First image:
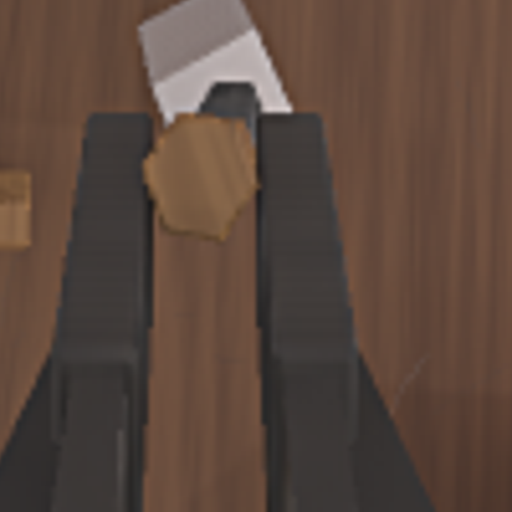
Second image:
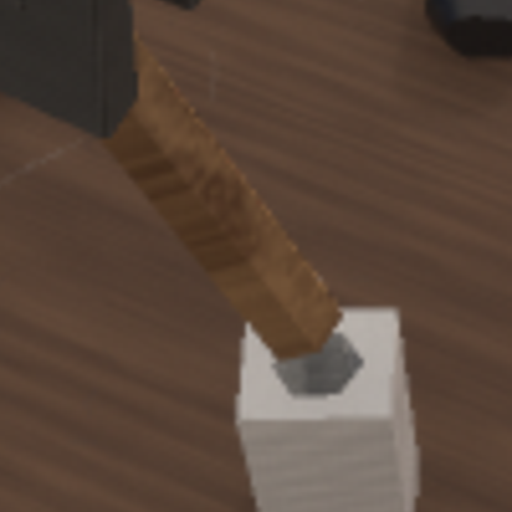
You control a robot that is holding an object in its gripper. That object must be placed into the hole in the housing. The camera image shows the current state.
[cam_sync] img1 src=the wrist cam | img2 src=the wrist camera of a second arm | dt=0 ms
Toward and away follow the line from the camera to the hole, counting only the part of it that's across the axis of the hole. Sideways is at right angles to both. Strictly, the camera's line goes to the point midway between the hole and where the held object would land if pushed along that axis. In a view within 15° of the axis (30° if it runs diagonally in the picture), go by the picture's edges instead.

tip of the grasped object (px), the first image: x=221, y=157
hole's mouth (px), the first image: x=231, y=119
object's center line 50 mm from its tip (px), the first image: x=200, y=175
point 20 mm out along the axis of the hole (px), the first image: x=260, y=200
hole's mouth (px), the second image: x=317, y=364
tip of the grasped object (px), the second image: x=305, y=328
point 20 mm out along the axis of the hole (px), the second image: x=287, y=206
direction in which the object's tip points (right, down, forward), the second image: [0.43, 0.49, 0.76]
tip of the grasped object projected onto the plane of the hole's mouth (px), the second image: x=316, y=383
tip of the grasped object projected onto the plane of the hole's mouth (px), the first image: x=212, y=130

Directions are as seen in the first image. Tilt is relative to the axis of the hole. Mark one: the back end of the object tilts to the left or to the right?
left

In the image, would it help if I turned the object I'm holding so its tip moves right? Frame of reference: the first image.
No

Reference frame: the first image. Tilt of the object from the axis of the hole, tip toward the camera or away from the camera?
away

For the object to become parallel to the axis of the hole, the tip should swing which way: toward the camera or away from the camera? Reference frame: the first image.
toward

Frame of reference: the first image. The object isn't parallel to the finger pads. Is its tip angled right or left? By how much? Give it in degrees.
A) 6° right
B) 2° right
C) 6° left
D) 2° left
B
